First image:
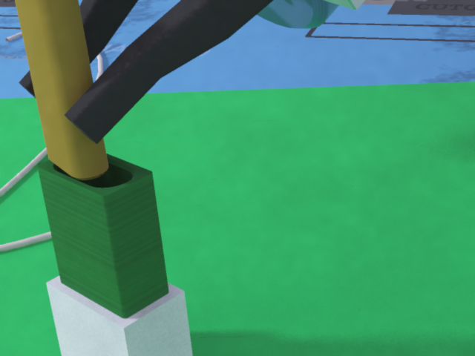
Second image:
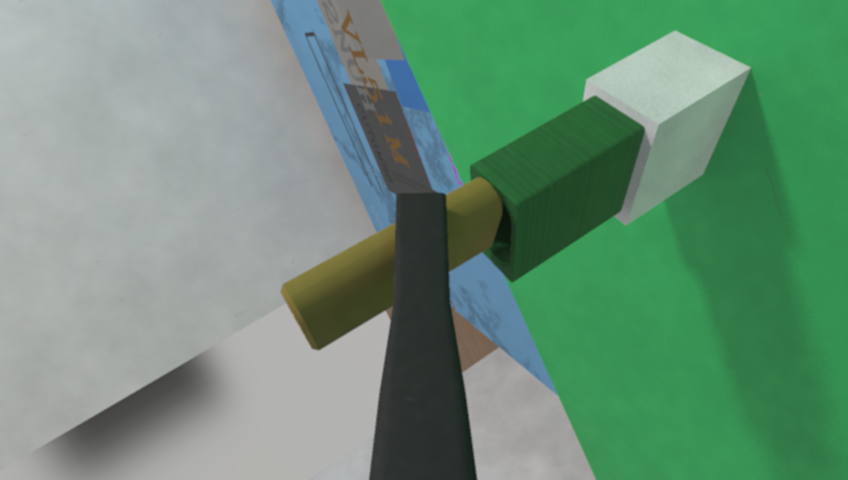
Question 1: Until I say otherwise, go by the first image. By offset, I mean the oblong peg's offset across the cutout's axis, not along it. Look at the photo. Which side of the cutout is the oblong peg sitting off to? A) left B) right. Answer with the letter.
A
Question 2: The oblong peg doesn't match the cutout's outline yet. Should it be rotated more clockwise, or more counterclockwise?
It should be rotated more counterclockwise.
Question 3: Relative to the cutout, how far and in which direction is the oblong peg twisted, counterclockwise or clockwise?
It's twisted 12° clockwise.
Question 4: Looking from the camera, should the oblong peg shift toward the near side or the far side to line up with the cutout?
Near side
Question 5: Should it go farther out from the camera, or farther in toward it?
Farther in toward the camera, 3.2 mm.
